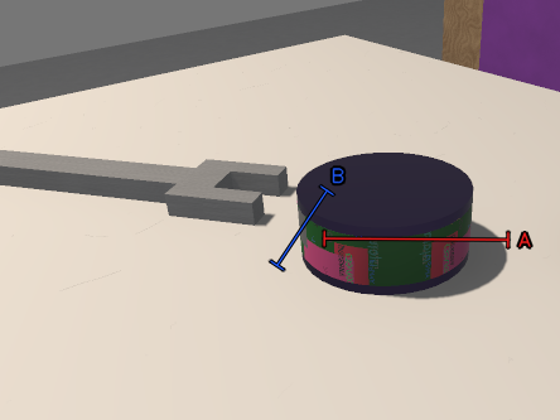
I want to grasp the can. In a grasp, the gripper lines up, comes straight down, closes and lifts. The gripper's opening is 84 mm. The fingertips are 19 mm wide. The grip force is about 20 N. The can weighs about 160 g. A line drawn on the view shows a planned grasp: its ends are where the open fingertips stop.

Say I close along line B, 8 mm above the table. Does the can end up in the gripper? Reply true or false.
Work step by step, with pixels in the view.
Open fingertips: (277, 265) and (327, 190)
Way in: clear.
The fingers overlap it by 27 mm from their tips.
They only catch its edge, so the first finger pushes it aside.
Answer: false
